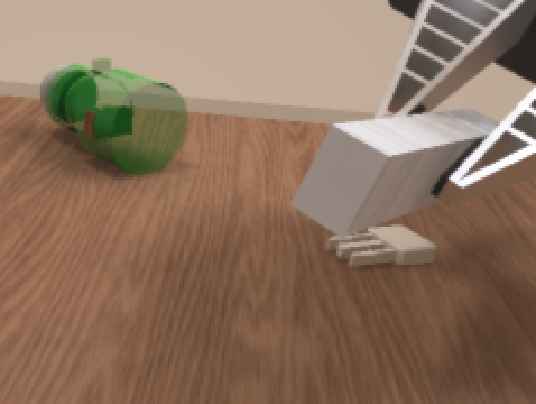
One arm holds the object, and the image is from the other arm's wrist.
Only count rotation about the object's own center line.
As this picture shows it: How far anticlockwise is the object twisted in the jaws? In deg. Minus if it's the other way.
4
